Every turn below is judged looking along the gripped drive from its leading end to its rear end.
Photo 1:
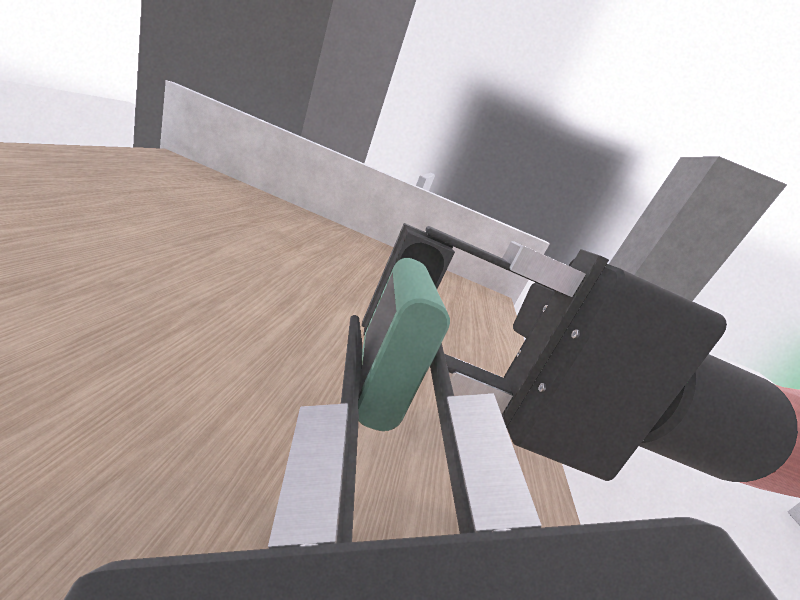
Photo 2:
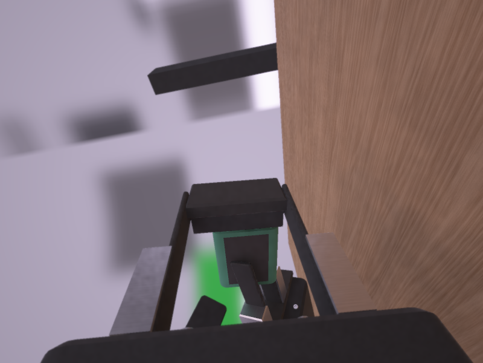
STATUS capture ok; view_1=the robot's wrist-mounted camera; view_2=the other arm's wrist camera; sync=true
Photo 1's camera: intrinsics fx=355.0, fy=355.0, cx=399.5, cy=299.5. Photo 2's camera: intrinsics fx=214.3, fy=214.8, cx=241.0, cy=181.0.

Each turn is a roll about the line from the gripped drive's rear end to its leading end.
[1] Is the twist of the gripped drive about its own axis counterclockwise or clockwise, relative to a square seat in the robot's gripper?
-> counterclockwise

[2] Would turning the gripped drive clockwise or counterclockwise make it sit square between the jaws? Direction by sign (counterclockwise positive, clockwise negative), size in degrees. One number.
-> -26

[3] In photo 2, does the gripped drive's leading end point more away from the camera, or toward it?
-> toward
